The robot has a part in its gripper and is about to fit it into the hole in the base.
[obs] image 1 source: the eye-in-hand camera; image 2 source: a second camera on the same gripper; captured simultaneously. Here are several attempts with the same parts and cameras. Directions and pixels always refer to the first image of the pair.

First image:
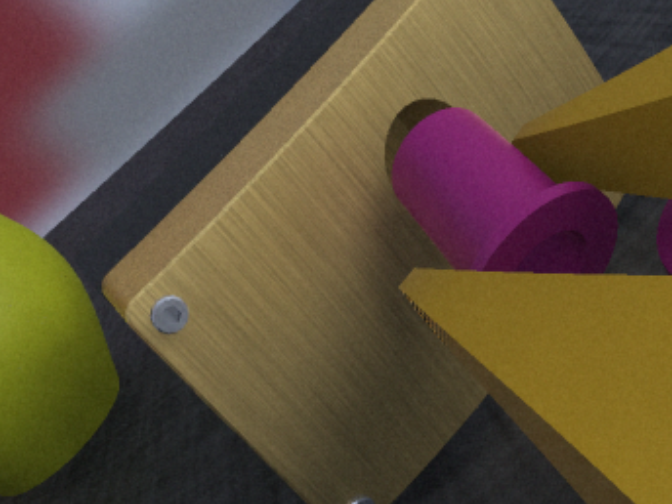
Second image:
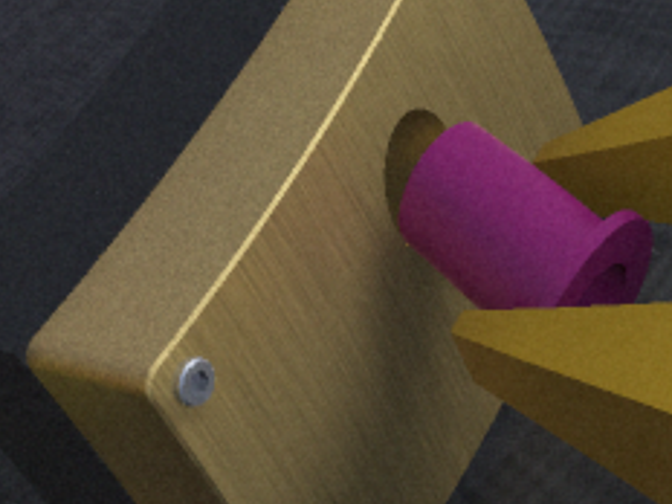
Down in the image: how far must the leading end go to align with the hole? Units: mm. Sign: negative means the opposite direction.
-1
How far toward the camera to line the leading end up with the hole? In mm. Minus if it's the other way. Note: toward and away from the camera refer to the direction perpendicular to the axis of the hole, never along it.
-2
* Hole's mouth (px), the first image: [432, 156]
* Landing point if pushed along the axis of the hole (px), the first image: [424, 162]

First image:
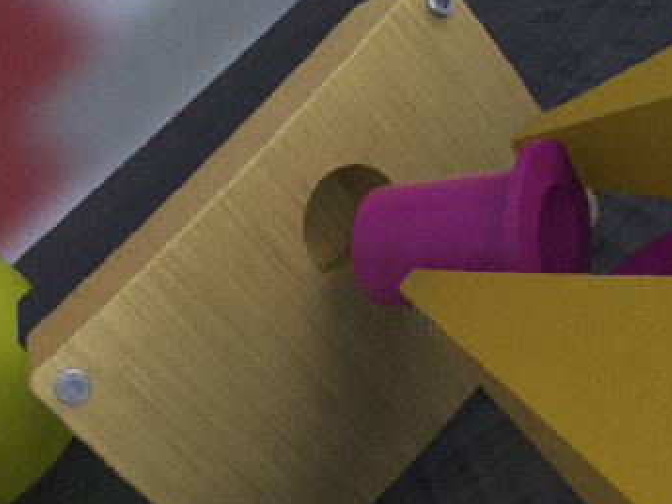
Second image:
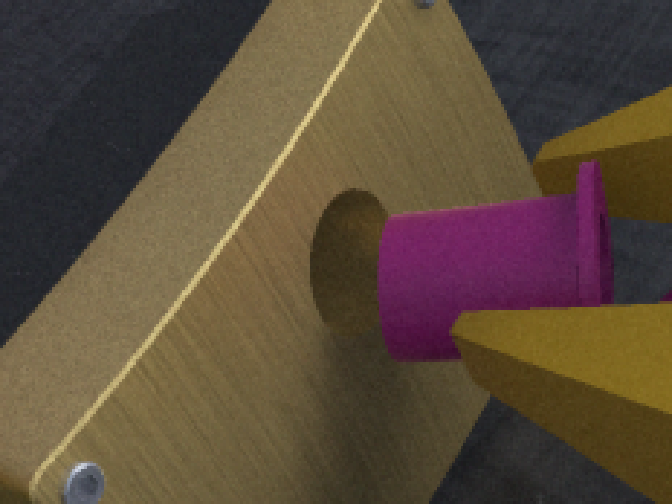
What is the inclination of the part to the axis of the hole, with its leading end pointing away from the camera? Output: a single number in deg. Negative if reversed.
-20
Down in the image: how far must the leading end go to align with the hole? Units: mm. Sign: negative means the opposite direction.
-3
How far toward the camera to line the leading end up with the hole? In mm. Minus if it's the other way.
+3
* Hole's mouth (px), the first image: [356, 224]
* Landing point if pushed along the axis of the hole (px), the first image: [371, 243]

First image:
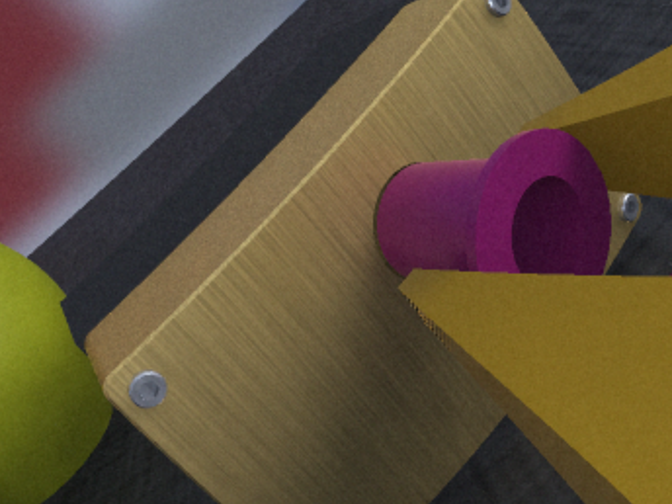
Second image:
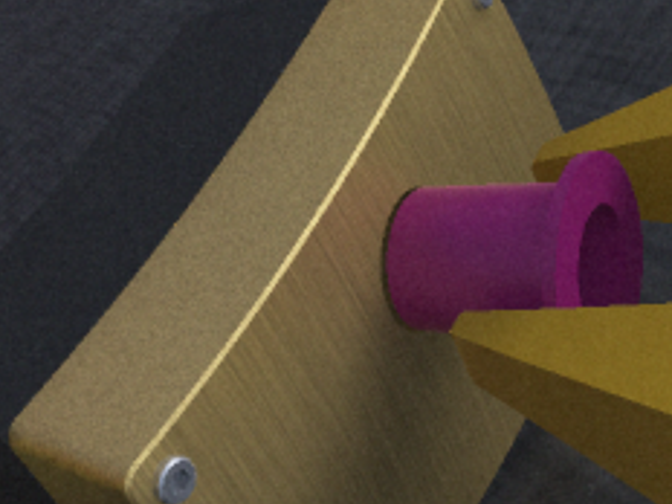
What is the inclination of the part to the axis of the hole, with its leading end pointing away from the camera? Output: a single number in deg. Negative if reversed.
0
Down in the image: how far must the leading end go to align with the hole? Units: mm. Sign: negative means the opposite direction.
0
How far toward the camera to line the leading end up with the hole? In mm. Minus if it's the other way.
0
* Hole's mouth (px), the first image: [422, 222]
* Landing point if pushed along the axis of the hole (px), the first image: [421, 221]

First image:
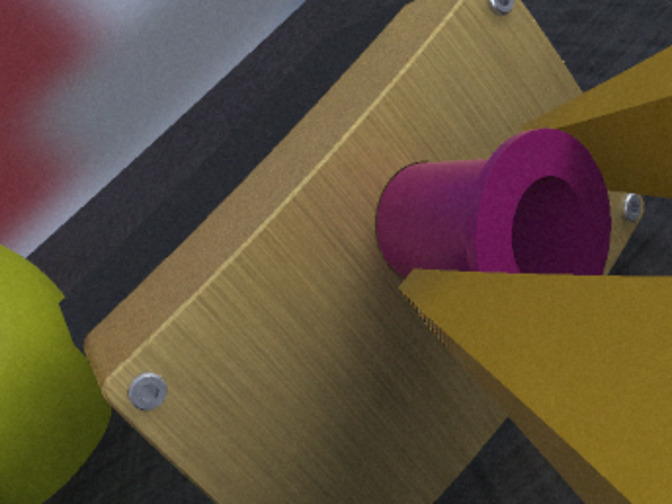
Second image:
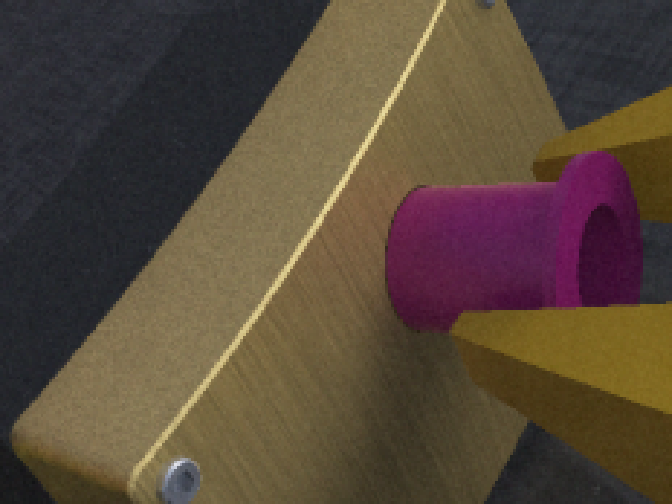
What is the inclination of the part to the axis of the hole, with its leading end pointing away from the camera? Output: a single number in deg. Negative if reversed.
0
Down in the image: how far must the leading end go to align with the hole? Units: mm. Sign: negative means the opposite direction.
0
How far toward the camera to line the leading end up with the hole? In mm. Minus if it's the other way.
0
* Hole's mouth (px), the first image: [424, 222]
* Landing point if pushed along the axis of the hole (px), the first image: [424, 222]
